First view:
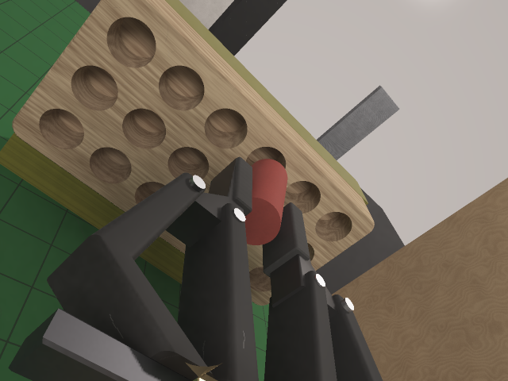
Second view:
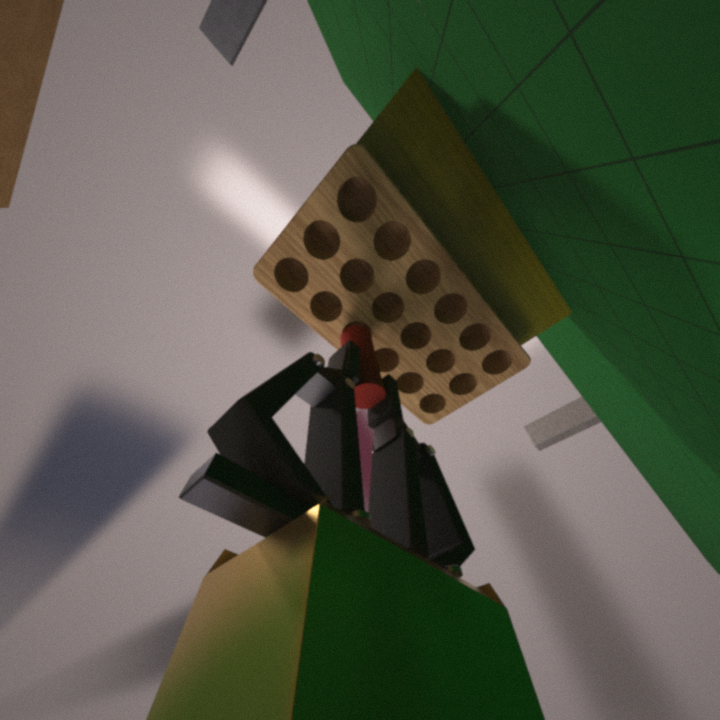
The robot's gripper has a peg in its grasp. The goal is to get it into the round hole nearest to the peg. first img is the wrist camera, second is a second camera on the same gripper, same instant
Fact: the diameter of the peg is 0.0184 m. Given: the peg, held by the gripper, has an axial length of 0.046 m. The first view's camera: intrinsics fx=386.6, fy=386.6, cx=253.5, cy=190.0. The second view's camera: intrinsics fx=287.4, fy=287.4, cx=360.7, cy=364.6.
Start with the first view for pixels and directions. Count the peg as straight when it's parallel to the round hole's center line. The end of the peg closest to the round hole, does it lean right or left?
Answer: It leans right.
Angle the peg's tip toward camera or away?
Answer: toward
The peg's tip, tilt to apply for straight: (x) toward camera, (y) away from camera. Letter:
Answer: x
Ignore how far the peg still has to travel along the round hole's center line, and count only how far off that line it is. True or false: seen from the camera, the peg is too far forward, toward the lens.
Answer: False
